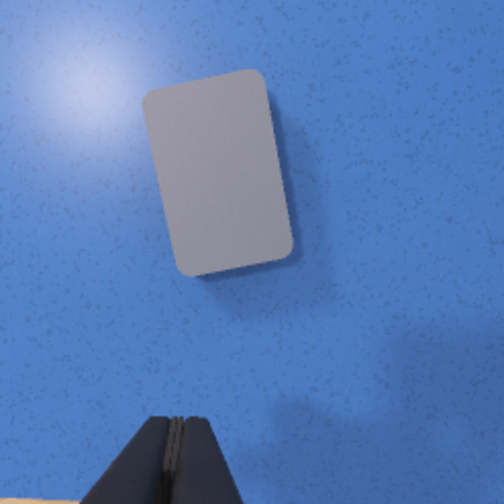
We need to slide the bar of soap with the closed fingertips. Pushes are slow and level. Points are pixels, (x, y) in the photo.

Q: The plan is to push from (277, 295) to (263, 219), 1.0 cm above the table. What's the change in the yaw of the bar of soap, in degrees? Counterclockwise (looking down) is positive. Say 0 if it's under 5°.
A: 8
